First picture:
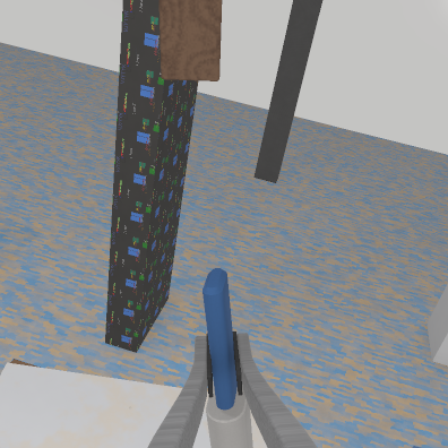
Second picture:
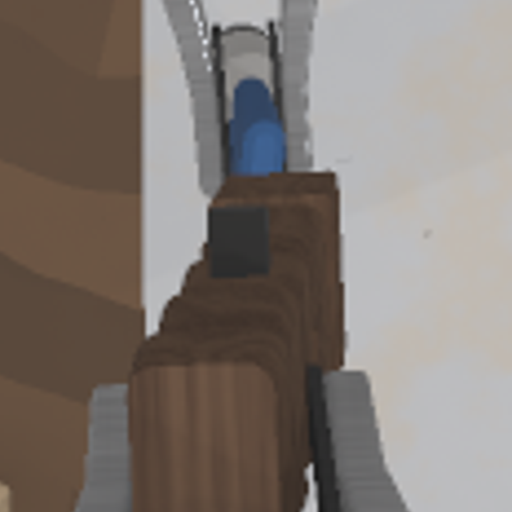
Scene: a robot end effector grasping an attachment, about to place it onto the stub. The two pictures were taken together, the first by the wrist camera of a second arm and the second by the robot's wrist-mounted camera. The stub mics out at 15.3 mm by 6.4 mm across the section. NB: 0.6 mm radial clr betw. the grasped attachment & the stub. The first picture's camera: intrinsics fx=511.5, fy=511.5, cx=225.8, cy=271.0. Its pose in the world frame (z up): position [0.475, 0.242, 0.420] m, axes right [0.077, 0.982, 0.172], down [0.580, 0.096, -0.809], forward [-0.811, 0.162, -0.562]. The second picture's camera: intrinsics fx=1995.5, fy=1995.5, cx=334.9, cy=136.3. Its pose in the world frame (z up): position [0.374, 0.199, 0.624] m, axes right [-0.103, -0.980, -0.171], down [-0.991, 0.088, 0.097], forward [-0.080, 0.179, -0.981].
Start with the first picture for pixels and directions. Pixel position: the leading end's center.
[192, 69]

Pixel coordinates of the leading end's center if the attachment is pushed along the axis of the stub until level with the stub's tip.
[214, 278]

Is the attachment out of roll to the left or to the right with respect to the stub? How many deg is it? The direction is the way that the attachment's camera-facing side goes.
9.8 deg right

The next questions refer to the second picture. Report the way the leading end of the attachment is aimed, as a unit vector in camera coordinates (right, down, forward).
[0.04, -0.11, 0.99]

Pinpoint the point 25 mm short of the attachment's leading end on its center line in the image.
[271, 304]

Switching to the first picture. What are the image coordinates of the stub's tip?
[214, 277]

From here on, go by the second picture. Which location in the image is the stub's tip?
[261, 172]

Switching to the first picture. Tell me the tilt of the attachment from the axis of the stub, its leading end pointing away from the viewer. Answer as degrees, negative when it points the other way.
+4.1

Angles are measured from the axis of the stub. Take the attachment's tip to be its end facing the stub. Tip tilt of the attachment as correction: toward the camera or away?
As correction, the tip should be tilted 4.1° toward the camera.

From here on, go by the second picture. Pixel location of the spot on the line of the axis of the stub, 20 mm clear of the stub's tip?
[268, 199]

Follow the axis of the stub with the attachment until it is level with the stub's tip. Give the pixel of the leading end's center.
[262, 169]

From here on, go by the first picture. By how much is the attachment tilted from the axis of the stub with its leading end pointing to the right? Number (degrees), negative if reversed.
-6.6

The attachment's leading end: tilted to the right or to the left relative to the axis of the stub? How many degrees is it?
6.6 deg left

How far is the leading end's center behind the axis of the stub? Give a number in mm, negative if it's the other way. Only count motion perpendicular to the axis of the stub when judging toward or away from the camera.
-0.4

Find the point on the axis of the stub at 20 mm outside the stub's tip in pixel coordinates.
[208, 219]

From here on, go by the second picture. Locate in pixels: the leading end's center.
[285, 264]

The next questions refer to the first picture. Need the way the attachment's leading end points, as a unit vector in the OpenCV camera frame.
[-0.04, 0.83, 0.56]

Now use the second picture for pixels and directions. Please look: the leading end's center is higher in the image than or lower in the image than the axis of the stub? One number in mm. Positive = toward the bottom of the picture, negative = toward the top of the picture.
-0.4
